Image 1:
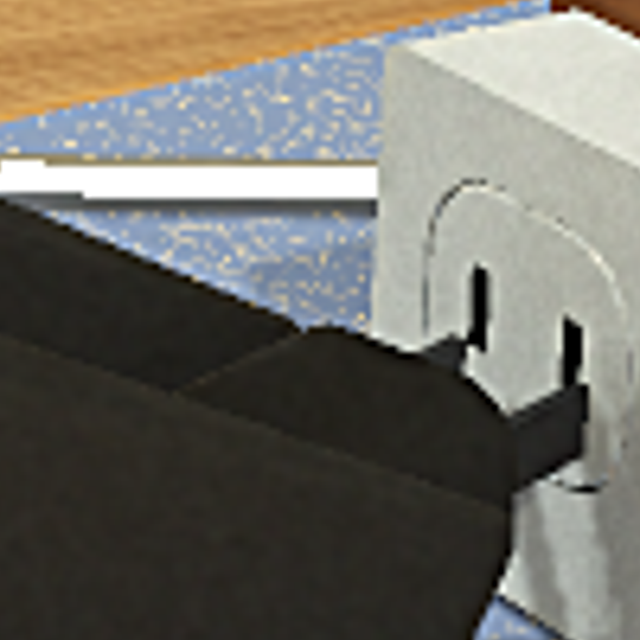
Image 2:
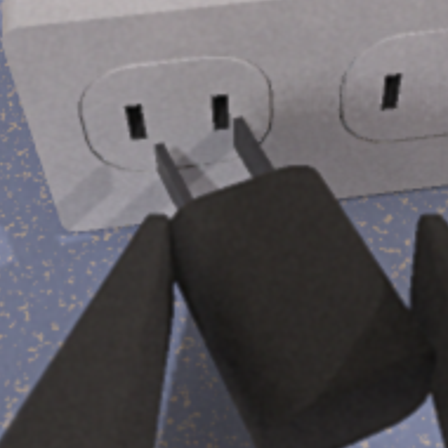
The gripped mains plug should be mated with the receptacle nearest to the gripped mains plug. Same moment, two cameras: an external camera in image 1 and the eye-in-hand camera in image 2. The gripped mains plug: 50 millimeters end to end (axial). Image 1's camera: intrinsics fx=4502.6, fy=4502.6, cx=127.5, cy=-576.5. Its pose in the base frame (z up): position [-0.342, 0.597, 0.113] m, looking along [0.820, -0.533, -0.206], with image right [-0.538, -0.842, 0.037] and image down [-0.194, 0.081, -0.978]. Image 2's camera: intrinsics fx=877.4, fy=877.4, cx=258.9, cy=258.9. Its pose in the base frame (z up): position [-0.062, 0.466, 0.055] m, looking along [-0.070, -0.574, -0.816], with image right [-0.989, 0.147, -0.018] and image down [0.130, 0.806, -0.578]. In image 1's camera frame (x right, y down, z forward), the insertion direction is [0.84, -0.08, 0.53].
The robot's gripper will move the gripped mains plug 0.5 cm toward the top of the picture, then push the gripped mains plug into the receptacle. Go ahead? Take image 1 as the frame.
No. Swing the gripped mains plug's rear end 8 deg toward the top of the picture and 14 deg away from the viewer, pivoting on its tip. Then make that move, and slide it straight in.
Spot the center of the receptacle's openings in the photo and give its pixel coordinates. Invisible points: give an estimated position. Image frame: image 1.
x=524, y=335
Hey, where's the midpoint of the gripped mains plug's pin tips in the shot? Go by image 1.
x=520, y=393
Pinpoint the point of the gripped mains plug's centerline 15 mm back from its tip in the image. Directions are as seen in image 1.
x=411, y=448
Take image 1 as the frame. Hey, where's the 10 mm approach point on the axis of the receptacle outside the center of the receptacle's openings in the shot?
x=429, y=358
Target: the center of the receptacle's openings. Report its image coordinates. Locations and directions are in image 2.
x=178, y=117
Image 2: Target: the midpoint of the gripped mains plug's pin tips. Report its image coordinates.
x=198, y=143
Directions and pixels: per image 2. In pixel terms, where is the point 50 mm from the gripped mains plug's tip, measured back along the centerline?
x=355, y=418
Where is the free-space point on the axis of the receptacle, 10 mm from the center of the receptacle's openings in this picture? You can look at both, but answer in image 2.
x=185, y=167
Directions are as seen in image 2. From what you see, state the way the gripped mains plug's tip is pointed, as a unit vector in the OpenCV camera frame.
[-0.42, -0.74, 0.52]
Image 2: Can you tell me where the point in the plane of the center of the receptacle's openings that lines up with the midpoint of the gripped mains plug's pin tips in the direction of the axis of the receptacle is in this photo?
x=197, y=133
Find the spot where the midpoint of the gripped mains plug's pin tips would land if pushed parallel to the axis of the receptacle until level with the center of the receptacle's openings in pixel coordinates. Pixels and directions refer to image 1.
x=540, y=388
